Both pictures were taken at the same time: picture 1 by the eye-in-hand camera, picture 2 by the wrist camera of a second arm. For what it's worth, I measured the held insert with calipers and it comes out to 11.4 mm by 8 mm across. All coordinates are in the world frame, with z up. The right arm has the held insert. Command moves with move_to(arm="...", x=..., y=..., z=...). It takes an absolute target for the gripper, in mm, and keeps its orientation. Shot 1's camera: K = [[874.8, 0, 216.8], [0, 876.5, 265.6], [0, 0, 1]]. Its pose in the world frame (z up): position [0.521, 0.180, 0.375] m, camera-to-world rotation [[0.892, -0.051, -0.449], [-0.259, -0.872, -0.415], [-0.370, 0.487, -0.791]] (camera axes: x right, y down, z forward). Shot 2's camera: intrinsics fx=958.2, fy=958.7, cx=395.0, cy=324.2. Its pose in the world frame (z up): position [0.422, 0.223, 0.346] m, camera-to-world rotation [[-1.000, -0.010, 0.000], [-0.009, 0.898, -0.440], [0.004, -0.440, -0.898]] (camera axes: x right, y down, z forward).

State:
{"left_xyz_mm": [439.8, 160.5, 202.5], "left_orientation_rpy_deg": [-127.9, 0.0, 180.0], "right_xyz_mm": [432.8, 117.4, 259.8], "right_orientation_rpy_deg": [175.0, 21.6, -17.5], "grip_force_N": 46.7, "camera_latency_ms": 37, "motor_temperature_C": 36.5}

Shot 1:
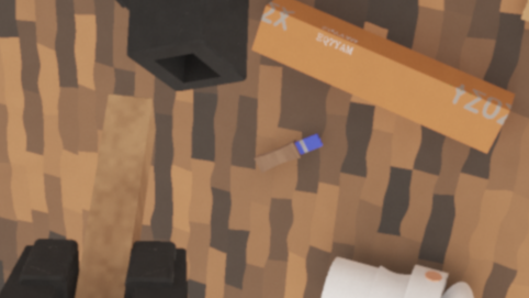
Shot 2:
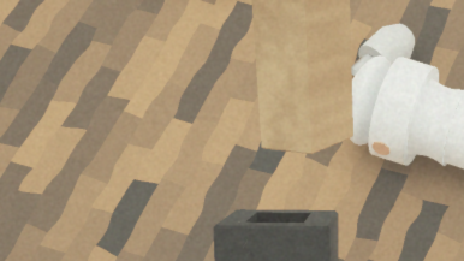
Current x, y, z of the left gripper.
[439.8, 160.5, 202.5]
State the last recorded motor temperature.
36.5 C
